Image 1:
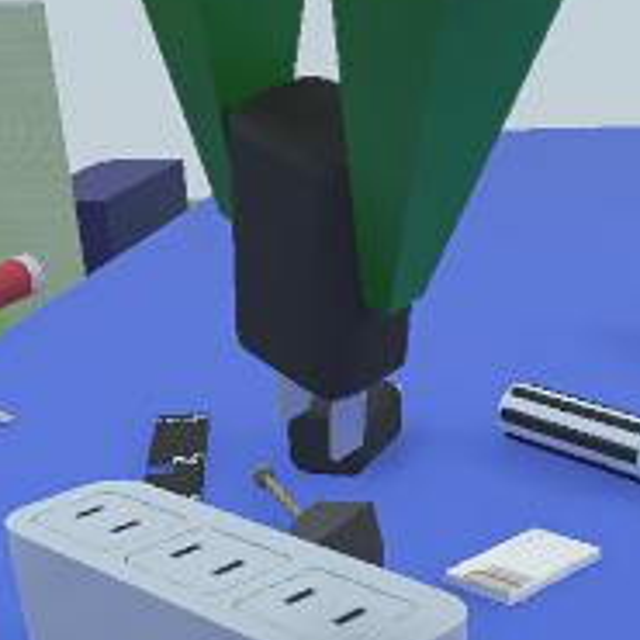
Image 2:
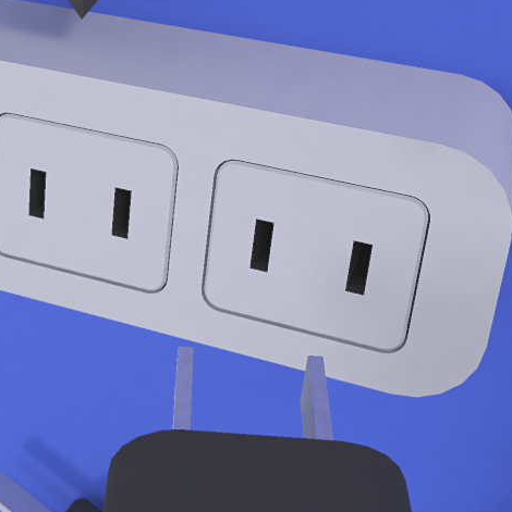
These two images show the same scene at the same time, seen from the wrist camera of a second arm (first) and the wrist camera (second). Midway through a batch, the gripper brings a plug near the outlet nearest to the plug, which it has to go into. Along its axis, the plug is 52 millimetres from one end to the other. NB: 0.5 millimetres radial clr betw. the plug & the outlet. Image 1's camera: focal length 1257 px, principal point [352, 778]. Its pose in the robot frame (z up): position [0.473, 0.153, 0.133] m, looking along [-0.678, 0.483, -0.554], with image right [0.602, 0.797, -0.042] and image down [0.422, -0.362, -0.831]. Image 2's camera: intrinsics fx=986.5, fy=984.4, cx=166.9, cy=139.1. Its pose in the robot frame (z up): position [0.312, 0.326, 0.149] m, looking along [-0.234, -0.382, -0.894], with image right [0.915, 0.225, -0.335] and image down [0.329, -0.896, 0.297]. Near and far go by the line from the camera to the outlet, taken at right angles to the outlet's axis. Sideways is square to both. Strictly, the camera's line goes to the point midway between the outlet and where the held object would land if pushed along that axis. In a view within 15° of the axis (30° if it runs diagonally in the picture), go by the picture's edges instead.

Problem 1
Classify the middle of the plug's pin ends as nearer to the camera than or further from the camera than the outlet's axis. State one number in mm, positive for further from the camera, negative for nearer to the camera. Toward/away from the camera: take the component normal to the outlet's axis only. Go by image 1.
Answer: 0.7
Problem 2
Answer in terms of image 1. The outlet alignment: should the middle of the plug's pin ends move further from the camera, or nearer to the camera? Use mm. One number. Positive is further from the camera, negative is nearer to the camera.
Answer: -0.7
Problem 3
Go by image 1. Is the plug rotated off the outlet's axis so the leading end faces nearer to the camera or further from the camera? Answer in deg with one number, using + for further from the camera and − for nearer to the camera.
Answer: 20
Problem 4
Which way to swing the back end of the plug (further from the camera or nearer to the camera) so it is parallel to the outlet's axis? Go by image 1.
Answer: Further
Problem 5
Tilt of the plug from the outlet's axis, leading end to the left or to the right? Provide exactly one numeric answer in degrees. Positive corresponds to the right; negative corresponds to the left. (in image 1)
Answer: -4
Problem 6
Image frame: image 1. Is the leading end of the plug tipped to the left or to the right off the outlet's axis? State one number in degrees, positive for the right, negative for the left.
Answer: -4
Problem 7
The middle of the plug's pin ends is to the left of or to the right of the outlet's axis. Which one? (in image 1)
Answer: Right
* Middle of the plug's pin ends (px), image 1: [319, 434]
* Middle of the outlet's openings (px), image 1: [324, 606]
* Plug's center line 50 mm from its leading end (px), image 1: [326, 130]
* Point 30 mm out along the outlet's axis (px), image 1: [314, 441]
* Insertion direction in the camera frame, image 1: [0.04, 0.83, 0.55]
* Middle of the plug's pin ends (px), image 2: [247, 372]
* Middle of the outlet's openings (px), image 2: [309, 256]
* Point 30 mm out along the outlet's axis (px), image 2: [248, 376]
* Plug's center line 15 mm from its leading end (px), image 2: [251, 495]
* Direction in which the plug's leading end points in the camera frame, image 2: [0.05, -0.51, 0.86]
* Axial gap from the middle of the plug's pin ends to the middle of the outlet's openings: 31.0 mm
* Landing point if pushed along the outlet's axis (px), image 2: [311, 249]
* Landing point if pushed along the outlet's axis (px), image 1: [329, 604]
